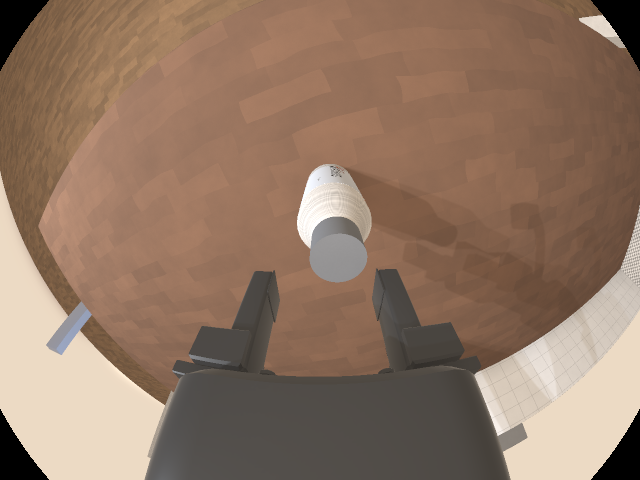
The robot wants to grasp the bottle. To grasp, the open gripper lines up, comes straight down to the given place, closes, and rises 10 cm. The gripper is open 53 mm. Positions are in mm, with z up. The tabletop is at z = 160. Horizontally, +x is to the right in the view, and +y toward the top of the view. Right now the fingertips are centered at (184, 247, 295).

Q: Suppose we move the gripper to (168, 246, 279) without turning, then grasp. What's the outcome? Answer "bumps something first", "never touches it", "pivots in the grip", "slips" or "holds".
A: bumps something first
